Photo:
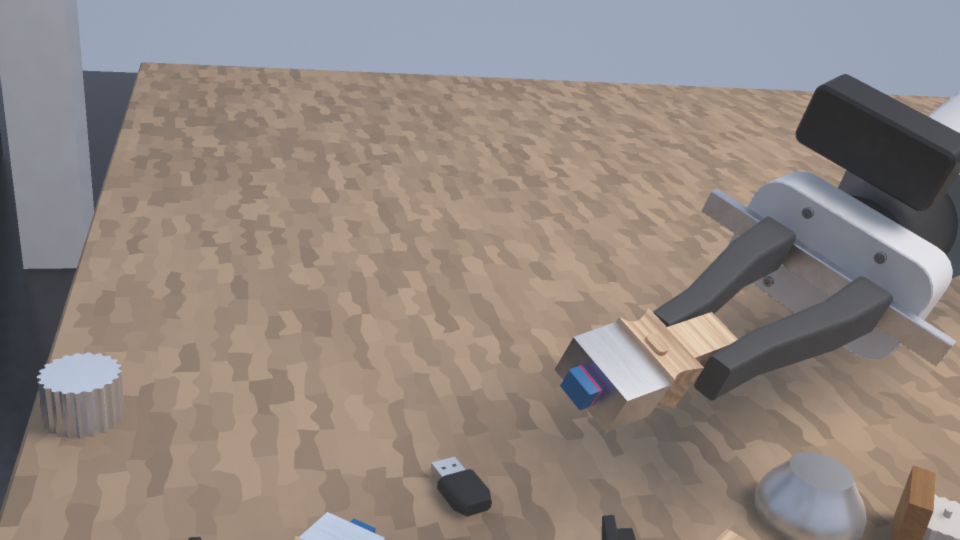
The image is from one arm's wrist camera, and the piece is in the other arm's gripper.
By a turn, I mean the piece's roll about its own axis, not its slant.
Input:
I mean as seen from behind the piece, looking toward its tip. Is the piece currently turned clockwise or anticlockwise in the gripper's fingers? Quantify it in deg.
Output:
6.5° anticlockwise
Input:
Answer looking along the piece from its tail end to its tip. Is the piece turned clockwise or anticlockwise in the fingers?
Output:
Anticlockwise
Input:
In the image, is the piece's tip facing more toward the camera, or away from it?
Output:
Toward
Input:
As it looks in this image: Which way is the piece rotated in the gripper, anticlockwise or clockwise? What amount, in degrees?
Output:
6.5° clockwise
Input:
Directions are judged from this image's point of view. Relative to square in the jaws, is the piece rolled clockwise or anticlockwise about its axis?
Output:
Clockwise
